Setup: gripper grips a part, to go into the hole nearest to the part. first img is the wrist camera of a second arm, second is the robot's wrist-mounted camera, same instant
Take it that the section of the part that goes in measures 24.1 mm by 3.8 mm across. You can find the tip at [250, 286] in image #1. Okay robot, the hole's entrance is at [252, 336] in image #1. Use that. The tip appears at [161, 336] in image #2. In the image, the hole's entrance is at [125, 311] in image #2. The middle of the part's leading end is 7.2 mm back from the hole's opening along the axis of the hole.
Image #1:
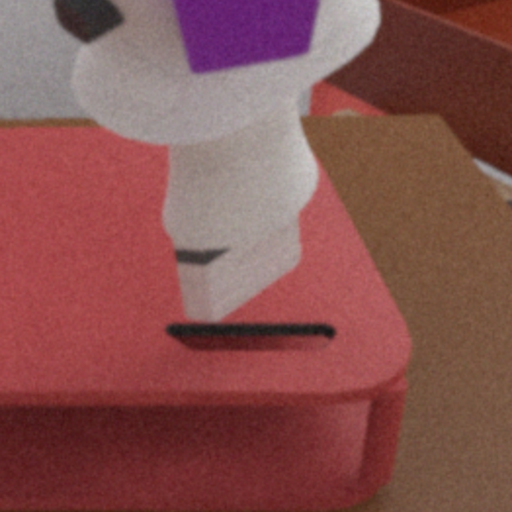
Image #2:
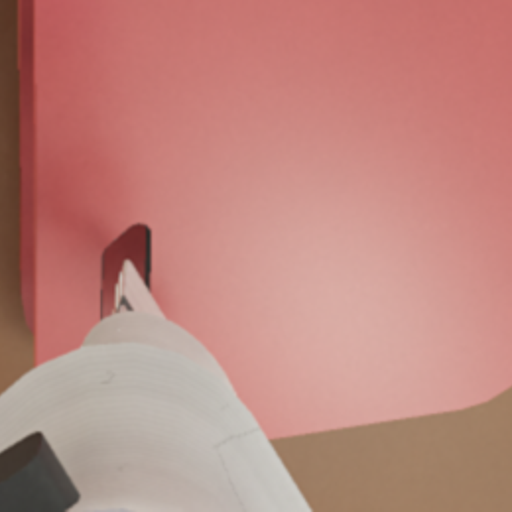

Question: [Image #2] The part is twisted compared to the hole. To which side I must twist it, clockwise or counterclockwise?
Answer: Clockwise
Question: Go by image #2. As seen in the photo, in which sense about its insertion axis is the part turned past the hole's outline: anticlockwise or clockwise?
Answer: anticlockwise
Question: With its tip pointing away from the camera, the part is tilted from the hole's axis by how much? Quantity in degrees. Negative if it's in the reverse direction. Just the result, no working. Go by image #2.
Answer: +15
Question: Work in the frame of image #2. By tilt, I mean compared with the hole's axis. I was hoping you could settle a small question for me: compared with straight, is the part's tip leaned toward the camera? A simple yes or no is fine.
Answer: No
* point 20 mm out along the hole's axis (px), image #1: [263, 231]
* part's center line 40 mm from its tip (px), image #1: [230, 100]
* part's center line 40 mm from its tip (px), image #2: [161, 506]
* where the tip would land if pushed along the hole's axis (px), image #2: [149, 307]
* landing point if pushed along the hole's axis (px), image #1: [246, 322]
